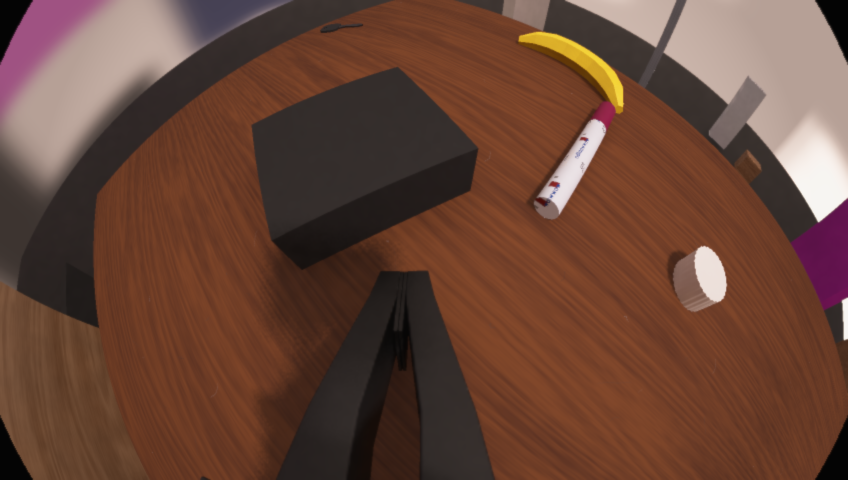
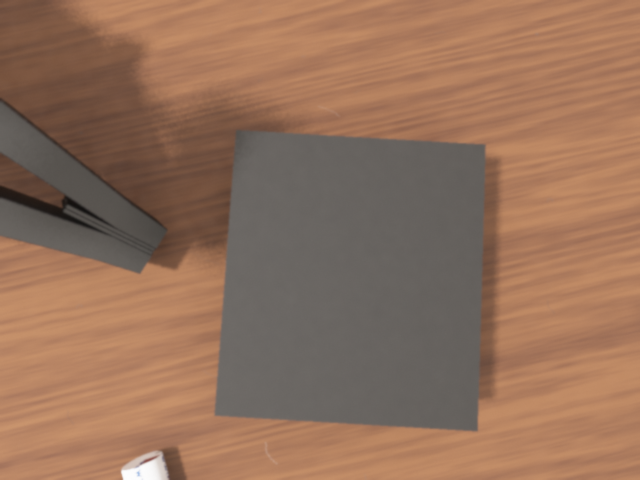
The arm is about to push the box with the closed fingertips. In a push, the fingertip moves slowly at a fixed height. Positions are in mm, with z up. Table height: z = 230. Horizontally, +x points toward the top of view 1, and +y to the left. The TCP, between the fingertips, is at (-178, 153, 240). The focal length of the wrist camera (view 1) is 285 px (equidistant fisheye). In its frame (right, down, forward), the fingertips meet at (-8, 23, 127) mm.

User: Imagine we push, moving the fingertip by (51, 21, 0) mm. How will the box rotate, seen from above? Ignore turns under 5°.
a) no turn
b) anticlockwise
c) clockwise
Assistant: a
